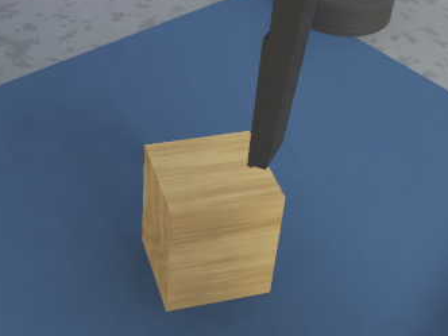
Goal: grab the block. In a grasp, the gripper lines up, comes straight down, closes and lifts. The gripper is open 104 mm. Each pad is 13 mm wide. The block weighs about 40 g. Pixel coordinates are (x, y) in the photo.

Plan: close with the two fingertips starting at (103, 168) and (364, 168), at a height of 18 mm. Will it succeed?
No.
